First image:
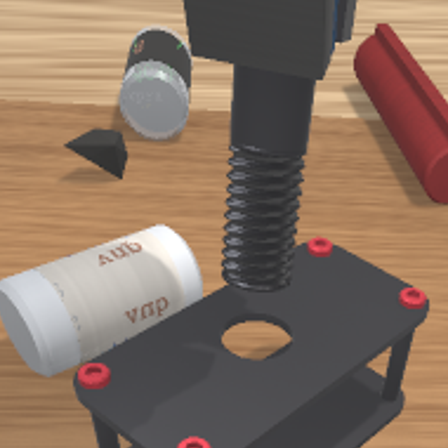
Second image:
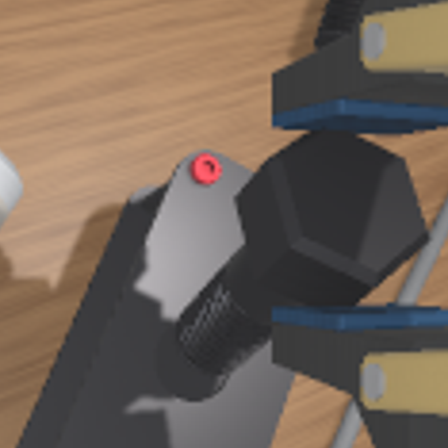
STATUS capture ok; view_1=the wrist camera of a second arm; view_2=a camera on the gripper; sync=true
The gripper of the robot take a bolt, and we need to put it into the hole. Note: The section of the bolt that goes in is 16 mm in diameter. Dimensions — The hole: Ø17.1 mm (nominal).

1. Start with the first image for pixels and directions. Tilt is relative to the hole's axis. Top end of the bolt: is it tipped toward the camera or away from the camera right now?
away

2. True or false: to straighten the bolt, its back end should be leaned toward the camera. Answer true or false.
true

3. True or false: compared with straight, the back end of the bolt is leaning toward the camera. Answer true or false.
false

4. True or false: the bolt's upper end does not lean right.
false

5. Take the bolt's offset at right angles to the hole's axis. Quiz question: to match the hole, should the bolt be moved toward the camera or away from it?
Toward it

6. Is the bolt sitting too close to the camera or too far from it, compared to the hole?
Too far
